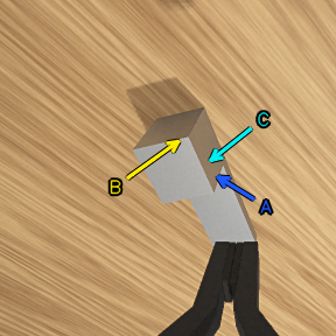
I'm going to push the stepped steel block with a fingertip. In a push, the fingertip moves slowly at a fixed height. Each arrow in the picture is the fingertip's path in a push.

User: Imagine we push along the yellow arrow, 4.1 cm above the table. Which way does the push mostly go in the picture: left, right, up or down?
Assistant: right

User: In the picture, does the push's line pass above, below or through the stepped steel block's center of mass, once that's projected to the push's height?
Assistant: Above it

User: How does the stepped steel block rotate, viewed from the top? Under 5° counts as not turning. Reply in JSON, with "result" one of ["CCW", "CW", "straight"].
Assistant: {"result": "CW"}
